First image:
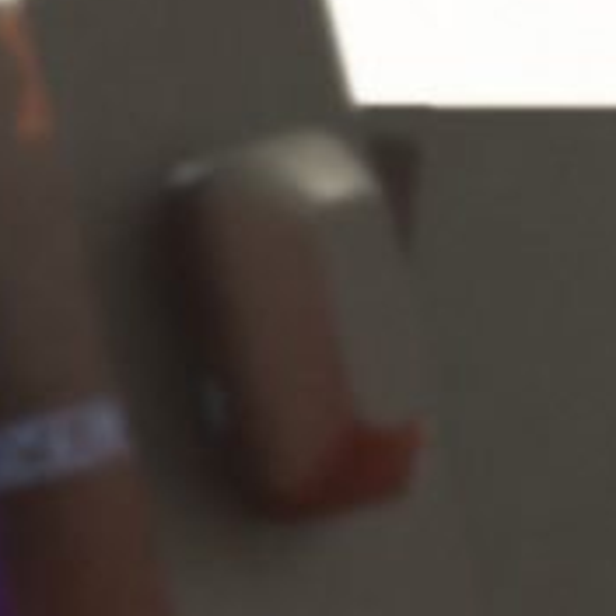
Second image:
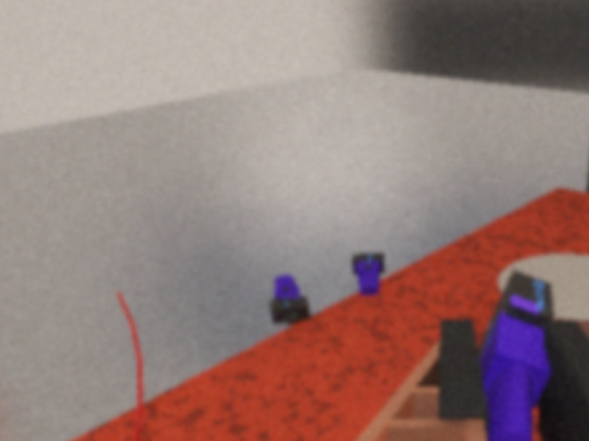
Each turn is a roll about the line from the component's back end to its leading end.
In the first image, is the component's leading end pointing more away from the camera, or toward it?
toward

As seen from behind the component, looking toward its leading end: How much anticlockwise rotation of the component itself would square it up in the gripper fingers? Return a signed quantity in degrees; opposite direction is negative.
18.9

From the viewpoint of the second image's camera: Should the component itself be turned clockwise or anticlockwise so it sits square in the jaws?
anticlockwise

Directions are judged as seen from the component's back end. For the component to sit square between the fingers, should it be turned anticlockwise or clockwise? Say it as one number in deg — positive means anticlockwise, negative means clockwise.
18.9

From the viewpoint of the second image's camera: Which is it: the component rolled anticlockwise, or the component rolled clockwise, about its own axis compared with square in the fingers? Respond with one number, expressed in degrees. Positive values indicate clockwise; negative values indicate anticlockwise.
18.9
